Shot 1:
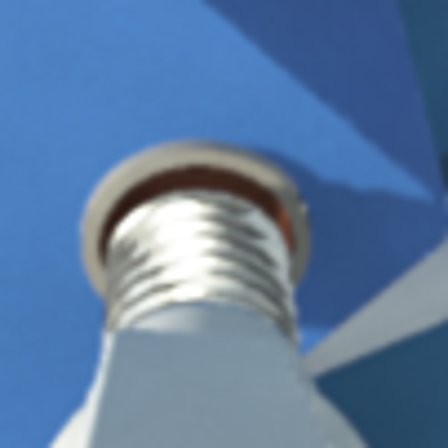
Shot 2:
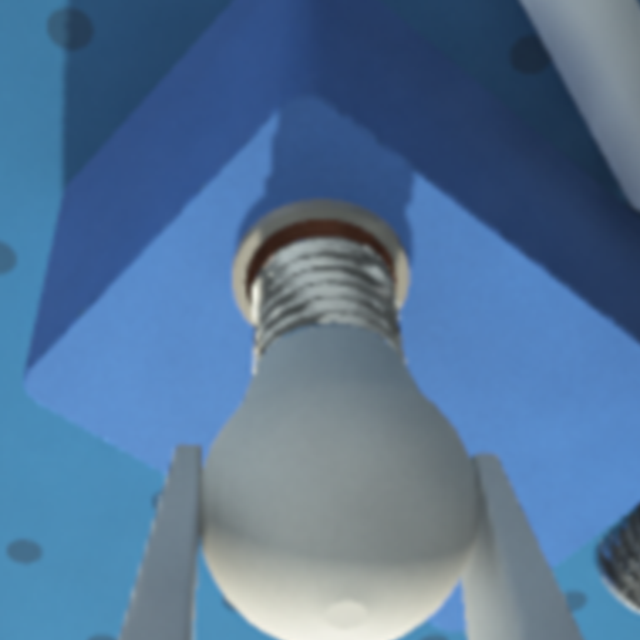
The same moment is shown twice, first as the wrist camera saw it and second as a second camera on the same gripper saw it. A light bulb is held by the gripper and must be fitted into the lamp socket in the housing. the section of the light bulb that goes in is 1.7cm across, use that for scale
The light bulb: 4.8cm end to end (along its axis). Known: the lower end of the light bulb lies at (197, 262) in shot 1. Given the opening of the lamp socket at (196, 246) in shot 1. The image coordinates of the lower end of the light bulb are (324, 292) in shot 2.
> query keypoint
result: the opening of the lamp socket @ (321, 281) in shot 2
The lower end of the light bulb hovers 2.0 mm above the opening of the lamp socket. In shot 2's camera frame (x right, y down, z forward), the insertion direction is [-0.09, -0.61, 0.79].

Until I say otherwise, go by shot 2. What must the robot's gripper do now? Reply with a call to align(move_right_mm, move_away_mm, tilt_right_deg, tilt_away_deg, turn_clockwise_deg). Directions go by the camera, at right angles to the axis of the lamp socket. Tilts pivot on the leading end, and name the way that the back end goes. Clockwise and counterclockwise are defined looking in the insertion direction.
align(-0.3, 0.0, 0, -1, 0)
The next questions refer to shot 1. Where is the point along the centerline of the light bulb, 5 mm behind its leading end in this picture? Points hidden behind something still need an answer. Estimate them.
(198, 296)
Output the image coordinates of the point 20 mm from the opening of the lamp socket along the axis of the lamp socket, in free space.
(206, 389)
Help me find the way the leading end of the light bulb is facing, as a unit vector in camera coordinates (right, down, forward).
[-0.06, -0.61, 0.79]
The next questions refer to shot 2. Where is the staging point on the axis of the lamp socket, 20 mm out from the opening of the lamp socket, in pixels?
(326, 391)
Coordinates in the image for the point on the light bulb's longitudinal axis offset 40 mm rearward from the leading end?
(341, 546)
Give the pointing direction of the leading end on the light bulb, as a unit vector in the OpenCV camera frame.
[-0.09, -0.62, 0.78]
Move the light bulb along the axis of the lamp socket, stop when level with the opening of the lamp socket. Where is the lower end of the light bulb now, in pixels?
(323, 281)
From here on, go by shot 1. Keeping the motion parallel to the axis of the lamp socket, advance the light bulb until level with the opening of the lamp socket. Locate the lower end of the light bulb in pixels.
(196, 249)
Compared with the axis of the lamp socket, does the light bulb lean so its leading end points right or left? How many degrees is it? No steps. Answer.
Right, 1°
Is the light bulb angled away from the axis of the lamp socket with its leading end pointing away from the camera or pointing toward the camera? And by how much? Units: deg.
0°
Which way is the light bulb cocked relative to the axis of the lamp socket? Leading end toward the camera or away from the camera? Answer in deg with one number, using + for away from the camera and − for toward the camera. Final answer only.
0
